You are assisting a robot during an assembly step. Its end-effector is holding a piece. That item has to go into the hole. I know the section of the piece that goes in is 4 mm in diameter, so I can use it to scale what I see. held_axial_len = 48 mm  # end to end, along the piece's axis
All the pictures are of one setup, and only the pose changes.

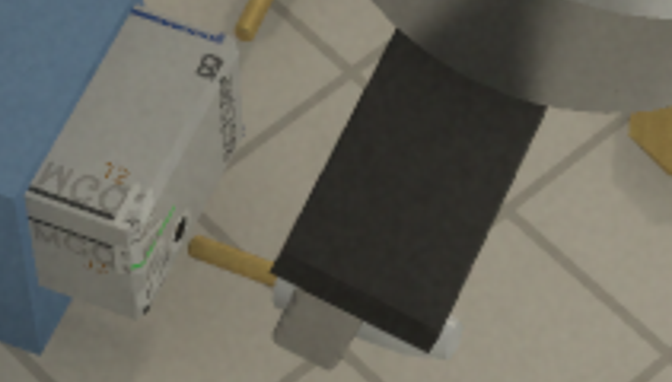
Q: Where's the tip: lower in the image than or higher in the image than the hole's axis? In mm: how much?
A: lower, 1.6 mm
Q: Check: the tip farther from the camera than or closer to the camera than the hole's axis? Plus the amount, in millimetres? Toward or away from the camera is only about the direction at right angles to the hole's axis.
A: farther, 2.7 mm
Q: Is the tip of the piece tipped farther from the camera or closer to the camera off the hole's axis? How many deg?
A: farther, 6.5 degrees

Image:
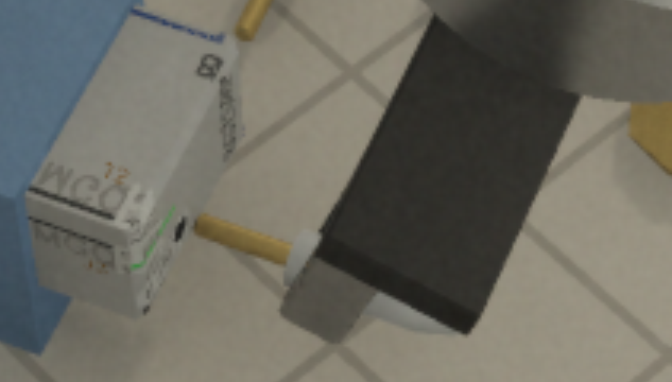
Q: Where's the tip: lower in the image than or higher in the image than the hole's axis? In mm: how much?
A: higher, 2.0 mm
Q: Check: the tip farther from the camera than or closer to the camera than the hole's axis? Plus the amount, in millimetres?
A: farther, 7.8 mm
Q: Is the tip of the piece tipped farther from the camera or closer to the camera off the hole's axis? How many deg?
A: 0.0 degrees

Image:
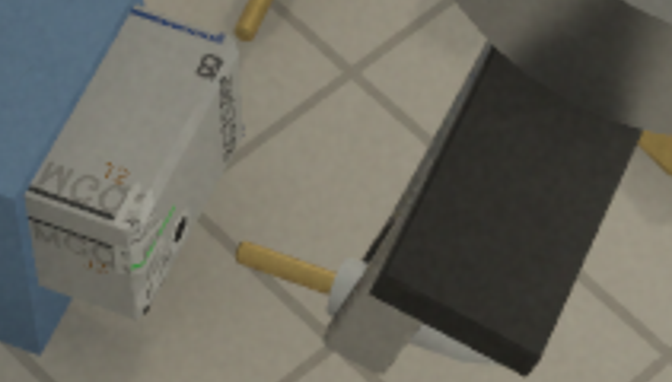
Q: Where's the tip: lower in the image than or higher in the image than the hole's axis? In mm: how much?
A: 0.0 mm
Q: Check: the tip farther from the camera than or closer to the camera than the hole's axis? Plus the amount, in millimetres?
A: 0.0 mm
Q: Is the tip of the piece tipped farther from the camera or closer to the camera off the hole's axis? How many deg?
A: 0.0 degrees

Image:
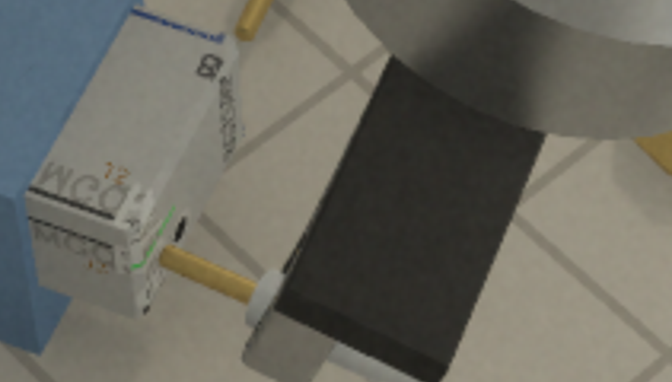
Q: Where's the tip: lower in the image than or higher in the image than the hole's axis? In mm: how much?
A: lower, 4.6 mm
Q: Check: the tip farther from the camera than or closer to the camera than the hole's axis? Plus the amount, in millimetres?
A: closer, 6.1 mm
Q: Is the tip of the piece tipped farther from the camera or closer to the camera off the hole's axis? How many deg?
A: farther, 1.3 degrees

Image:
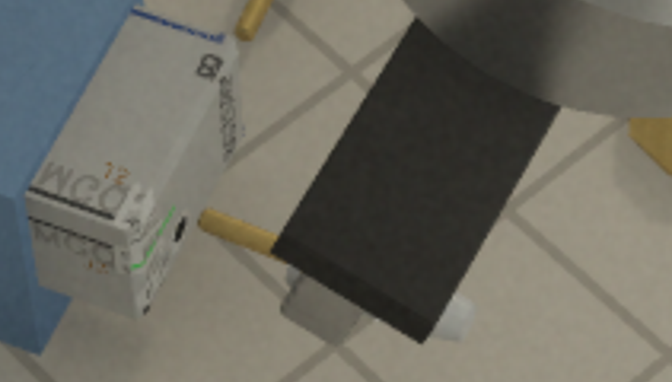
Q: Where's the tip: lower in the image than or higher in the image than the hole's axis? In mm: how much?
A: higher, 3.1 mm
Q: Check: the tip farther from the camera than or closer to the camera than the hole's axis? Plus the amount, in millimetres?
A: farther, 0.1 mm
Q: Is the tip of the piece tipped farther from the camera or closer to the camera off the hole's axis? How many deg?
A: farther, 1.9 degrees
